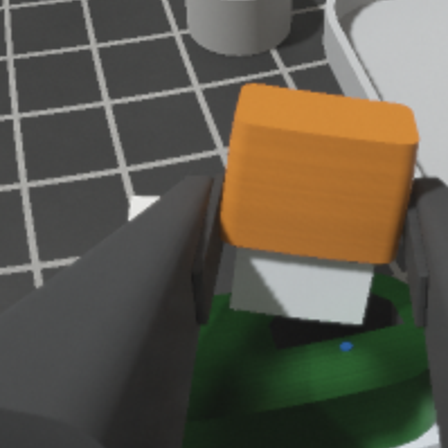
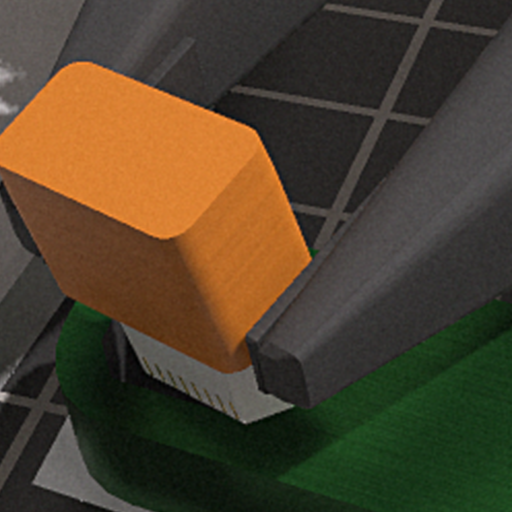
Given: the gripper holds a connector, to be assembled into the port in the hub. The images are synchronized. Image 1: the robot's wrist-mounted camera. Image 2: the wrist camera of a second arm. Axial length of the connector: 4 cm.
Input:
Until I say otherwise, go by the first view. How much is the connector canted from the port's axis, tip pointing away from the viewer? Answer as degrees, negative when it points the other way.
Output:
-2.6

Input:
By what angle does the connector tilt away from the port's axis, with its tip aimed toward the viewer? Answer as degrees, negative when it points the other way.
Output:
2.6

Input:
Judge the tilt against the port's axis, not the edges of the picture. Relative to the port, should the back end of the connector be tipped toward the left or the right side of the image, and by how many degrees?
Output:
Toward the left side, 10.8 degrees

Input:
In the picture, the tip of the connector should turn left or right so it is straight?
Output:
right

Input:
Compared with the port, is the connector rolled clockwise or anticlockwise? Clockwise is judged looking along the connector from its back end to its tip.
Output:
clockwise

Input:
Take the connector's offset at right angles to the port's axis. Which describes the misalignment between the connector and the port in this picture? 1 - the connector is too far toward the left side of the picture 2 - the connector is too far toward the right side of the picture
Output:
1
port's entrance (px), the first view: (332, 317)
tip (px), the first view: (296, 299)
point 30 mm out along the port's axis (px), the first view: (325, 189)
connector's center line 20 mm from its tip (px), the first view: (311, 212)
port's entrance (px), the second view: (191, 358)
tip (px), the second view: (225, 364)
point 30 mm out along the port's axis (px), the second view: (160, 210)
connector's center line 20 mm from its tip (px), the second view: (175, 260)
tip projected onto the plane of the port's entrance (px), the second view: (229, 385)
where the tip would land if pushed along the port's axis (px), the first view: (298, 317)

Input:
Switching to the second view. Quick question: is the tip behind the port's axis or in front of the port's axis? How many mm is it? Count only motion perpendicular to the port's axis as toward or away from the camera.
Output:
5 mm in front

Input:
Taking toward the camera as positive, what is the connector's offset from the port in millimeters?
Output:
5 mm

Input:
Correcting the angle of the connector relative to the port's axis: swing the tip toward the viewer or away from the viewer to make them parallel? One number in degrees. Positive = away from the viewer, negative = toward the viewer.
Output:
5.9

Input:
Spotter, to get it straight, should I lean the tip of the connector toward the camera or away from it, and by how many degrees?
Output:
Away from the camera, 5.9°
